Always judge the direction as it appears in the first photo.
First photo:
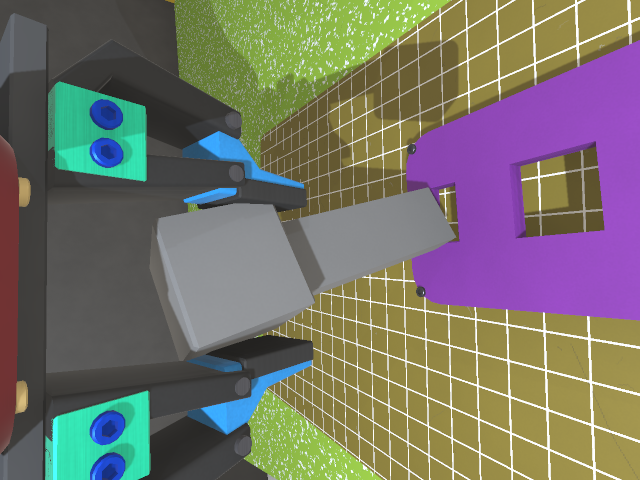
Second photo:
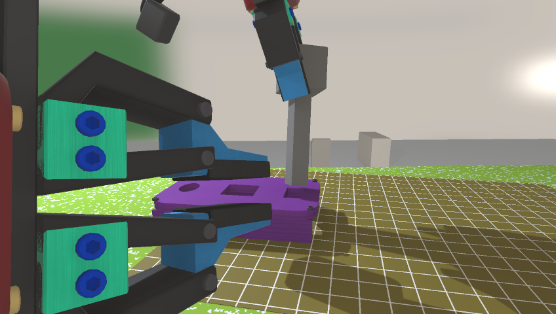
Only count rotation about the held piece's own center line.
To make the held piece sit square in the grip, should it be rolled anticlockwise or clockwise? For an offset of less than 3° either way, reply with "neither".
clockwise
